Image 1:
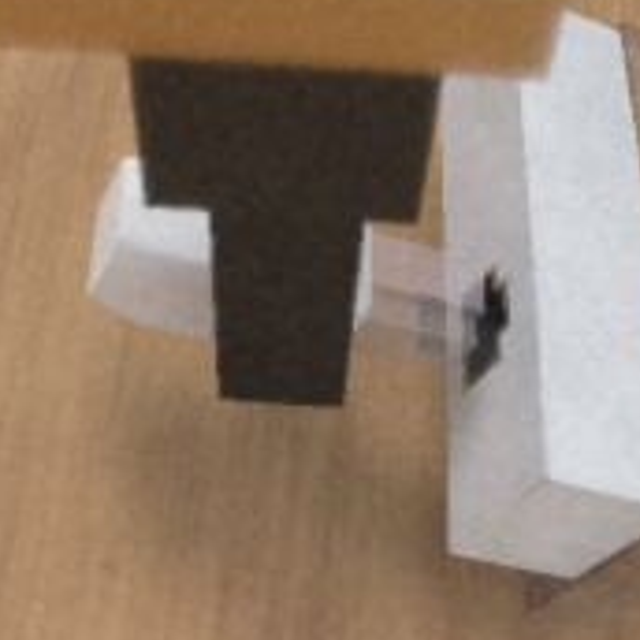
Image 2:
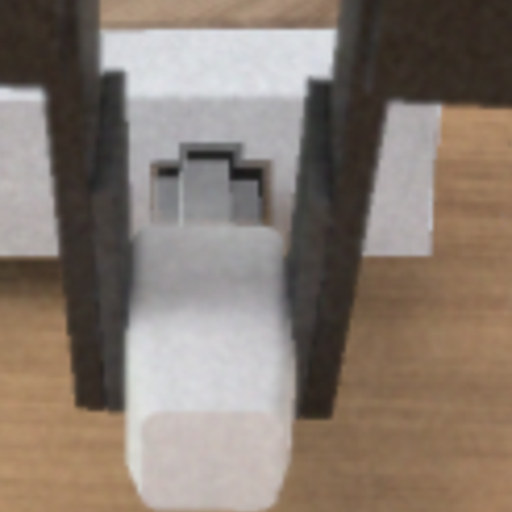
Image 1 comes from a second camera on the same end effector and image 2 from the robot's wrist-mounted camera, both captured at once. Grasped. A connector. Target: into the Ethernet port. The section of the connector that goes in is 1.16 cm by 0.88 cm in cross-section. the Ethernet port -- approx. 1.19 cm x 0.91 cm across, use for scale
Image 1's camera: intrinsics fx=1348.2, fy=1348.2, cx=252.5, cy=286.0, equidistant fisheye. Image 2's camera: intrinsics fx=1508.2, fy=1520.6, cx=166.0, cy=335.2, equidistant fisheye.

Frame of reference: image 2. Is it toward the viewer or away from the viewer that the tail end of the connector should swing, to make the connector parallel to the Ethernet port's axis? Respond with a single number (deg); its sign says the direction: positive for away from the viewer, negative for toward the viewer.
-0.5

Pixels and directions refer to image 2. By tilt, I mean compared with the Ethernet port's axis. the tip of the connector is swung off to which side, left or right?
left

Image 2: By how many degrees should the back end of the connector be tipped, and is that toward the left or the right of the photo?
2.2°, toward the left.

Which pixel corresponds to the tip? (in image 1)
(461, 314)

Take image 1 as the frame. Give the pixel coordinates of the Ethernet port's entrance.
(480, 327)

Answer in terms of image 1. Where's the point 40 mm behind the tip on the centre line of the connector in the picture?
(131, 233)

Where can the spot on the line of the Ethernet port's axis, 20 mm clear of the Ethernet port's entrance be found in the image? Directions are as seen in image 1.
(325, 282)

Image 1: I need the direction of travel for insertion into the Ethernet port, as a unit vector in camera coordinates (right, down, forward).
[0.92, 0.26, 0.28]

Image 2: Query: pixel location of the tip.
(203, 204)

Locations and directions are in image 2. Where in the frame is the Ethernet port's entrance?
(211, 194)

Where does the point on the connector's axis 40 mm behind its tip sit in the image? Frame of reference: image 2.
(210, 441)

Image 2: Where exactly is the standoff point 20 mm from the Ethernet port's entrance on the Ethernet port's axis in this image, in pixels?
(207, 295)

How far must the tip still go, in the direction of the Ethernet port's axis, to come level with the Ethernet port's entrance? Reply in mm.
2.7 mm

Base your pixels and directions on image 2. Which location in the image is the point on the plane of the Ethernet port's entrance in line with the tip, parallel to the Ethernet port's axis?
(204, 191)

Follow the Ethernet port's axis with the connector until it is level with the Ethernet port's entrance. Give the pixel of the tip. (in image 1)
(481, 320)

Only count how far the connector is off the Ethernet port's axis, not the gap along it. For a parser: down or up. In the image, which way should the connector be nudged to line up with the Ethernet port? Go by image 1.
down

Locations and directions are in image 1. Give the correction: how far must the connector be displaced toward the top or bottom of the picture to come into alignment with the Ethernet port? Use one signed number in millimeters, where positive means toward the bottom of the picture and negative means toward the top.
+0.8 mm
